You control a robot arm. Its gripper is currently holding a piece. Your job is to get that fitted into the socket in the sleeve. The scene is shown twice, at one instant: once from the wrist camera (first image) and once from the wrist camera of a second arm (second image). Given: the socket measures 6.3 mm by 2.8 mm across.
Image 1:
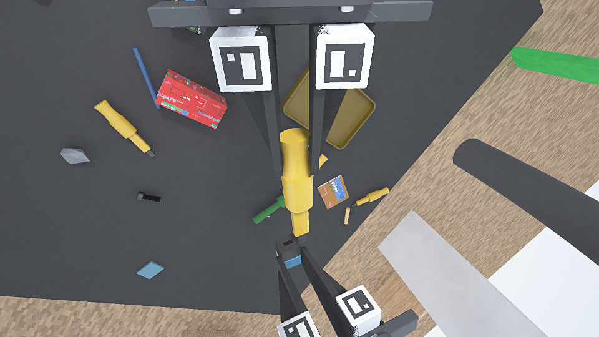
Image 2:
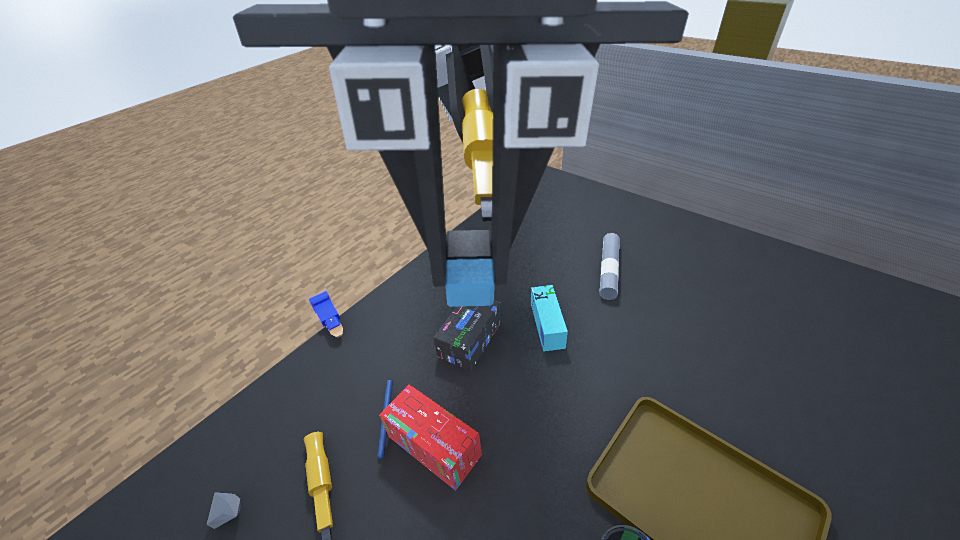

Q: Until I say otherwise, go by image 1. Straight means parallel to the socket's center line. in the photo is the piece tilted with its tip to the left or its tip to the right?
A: right

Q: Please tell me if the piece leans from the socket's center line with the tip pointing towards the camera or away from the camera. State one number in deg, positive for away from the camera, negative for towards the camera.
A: -1

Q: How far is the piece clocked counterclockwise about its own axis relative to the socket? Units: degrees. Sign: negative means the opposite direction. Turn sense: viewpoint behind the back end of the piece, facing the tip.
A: 0

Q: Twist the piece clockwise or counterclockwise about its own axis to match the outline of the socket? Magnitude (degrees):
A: 0°

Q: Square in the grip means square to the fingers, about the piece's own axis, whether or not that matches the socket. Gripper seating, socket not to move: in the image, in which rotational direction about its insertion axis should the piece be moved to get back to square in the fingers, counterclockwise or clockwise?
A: Clockwise

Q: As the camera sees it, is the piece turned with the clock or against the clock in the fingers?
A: against

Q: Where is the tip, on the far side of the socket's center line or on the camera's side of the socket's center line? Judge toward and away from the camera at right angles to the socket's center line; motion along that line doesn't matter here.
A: Camera's side
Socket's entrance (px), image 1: (287, 242)
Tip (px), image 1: (301, 241)
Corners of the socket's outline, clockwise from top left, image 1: (282, 242), (291, 239), (293, 242), (284, 245)
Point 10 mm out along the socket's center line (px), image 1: (287, 233)
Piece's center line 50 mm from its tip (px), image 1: (297, 186)
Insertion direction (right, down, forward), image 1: [0.02, 0.76, 0.65]
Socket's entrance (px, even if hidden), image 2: (469, 241)
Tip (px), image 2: (490, 219)
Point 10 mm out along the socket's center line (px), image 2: (468, 221)
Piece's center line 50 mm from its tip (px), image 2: (481, 139)
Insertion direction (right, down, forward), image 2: [0.03, 0.77, -0.64]
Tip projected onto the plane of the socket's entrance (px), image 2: (491, 229)
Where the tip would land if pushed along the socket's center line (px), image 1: (301, 245)

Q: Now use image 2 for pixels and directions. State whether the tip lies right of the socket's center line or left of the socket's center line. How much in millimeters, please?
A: Right, 7.8 mm

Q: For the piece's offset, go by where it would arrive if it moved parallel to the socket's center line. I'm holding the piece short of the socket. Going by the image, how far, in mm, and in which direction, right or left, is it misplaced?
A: 7.8 mm, right

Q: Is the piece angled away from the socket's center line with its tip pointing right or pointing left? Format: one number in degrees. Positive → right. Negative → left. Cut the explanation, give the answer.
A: +1
